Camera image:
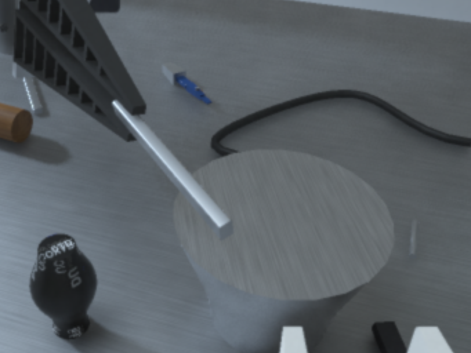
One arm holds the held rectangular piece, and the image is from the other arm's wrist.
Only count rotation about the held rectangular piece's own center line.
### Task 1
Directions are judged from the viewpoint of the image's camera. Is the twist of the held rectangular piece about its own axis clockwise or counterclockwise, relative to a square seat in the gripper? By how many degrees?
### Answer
23.3° counterclockwise

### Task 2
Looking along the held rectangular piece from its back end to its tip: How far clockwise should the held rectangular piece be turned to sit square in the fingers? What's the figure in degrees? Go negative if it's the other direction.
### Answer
-23.3

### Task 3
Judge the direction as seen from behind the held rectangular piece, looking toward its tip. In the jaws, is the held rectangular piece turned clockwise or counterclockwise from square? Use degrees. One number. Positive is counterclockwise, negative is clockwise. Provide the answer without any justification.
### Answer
-23.3
